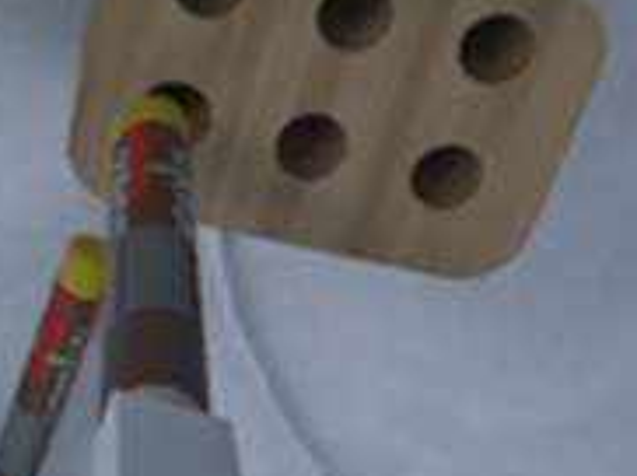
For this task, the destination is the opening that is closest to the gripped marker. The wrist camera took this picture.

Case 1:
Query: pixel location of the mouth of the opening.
[173, 117]
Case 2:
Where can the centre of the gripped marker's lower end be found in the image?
[151, 127]
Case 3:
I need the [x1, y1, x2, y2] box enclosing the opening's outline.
[136, 82, 210, 150]
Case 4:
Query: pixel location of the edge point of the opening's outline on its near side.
[172, 82]
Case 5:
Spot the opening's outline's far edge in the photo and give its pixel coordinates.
[174, 150]
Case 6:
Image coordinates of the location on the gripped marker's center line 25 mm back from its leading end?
[152, 201]
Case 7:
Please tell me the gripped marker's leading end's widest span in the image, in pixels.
61
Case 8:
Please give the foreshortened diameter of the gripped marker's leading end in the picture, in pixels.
55
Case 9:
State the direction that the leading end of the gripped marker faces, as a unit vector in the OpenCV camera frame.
[0.00, -0.38, 0.92]
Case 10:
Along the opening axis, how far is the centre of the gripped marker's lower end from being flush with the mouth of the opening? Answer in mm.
7 mm
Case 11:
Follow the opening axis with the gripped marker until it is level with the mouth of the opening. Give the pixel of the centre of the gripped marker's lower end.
[150, 110]
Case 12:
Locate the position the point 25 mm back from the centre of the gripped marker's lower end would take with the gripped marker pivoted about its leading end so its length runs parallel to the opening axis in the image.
[152, 201]
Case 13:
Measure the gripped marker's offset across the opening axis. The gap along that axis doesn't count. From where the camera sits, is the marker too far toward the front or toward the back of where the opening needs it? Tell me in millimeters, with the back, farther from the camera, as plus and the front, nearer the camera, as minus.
-1 mm
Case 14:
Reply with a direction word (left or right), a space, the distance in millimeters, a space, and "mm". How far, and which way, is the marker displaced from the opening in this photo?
left 4 mm
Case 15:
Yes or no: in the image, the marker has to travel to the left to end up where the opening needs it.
No
